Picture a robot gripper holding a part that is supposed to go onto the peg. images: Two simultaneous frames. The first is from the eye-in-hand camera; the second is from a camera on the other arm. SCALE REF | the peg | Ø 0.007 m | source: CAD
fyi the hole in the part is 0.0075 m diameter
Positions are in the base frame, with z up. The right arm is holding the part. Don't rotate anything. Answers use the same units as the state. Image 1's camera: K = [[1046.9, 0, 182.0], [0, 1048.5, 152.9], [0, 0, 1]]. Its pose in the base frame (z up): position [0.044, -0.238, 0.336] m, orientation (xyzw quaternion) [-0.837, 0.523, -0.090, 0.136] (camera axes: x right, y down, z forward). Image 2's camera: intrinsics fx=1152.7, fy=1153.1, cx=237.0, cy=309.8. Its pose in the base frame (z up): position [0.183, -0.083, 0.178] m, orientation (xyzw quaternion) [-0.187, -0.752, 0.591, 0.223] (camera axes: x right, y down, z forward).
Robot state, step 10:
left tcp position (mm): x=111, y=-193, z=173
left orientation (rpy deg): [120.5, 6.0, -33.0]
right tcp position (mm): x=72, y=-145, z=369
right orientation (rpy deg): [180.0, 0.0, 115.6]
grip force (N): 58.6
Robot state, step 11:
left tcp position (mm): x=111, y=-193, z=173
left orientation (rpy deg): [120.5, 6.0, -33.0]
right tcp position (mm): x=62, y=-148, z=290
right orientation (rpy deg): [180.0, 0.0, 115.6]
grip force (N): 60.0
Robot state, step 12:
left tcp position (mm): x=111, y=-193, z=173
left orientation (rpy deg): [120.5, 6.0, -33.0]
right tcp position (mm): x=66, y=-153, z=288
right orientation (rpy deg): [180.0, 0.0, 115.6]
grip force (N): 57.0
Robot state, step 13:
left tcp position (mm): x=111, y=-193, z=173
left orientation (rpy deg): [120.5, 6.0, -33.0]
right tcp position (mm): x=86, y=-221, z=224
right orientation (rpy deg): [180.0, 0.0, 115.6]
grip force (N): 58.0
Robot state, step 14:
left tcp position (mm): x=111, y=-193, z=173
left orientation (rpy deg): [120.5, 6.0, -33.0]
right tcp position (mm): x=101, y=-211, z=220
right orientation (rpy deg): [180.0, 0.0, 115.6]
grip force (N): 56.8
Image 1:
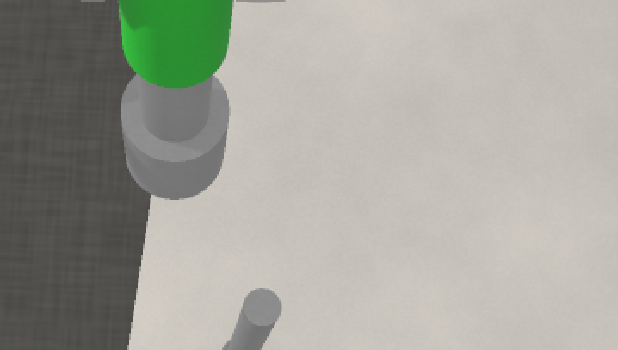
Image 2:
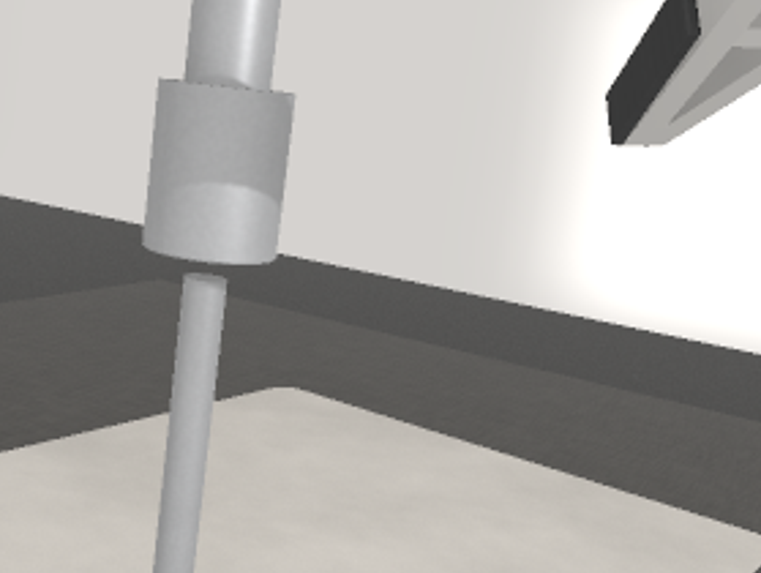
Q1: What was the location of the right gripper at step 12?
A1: x=66, y=-153, z=288

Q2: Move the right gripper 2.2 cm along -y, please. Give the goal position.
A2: x=101, y=-233, z=220
